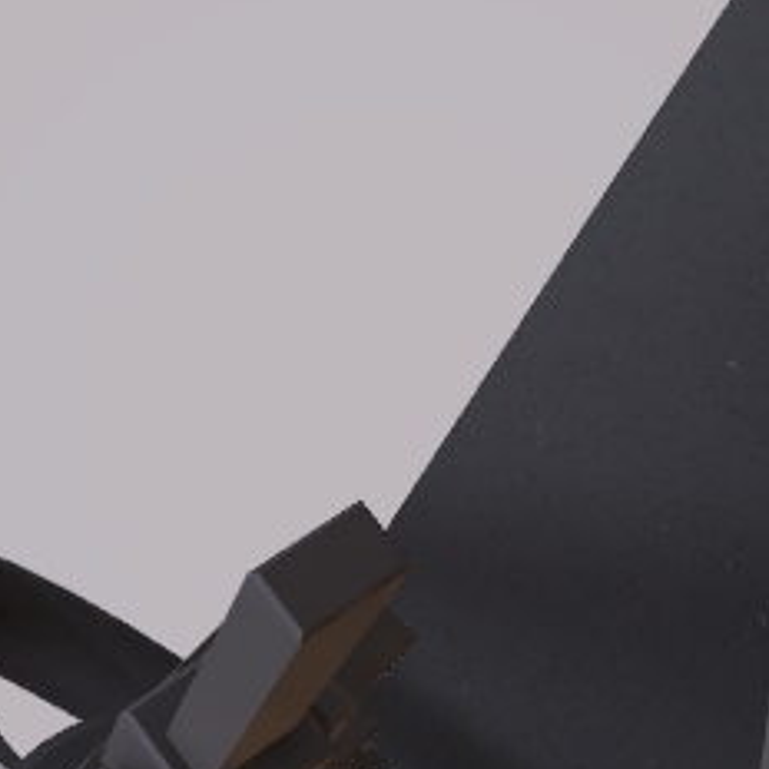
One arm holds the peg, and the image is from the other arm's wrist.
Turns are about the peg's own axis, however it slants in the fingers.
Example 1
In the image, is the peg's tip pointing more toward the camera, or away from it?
toward
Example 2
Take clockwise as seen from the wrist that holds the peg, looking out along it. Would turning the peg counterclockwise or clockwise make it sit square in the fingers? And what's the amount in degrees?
11.7° clockwise
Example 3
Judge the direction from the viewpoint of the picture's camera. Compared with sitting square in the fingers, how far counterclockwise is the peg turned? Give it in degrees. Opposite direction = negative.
-11.7
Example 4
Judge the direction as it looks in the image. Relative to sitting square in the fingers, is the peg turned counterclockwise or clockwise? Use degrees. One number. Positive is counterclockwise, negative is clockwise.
-11.7
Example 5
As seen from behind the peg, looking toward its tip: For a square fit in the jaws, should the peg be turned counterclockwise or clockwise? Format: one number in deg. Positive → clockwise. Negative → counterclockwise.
11.7
